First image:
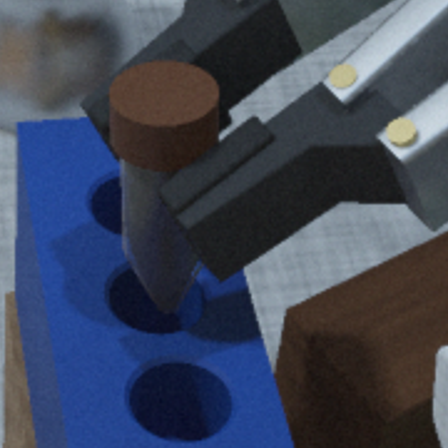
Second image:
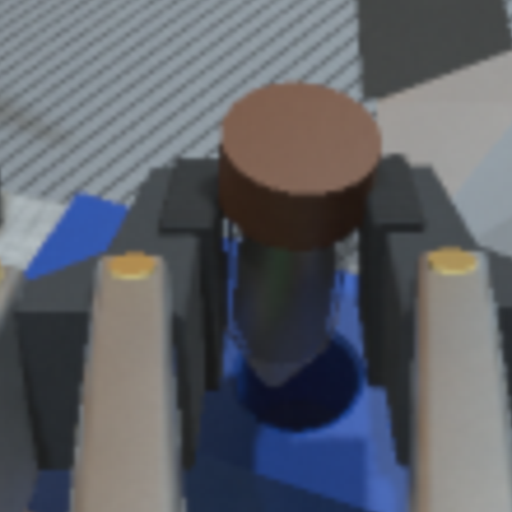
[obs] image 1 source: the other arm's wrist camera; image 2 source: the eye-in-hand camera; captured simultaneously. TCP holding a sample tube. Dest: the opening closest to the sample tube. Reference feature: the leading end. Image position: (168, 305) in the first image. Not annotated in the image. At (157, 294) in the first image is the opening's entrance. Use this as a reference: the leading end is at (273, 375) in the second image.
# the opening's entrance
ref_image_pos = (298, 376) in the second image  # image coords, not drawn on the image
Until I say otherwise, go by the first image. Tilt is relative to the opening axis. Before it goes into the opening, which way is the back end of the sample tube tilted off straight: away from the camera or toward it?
The back end is tilted 3° away from the camera.

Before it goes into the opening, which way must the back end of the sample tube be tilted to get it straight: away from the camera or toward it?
The back end must be tilted 3° toward the camera.

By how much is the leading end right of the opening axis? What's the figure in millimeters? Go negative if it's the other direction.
+2.0

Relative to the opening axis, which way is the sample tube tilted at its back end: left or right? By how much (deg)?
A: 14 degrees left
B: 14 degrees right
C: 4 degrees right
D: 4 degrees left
D

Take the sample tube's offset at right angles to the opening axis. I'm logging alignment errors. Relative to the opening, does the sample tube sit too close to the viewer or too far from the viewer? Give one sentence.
It sits too close to the viewer.

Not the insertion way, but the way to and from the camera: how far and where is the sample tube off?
2.9 mm too close to the camera
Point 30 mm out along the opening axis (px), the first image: (166, 169)
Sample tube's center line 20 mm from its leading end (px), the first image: (166, 219)
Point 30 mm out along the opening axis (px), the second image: (296, 241)
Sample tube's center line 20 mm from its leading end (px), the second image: (283, 287)
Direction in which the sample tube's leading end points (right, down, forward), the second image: [-0.09, 0.69, 0.71]
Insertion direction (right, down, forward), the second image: [0.00, 0.68, 0.73]
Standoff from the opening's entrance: 0.3 mm
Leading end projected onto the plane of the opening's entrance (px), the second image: (273, 376)
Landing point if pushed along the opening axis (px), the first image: (167, 307)
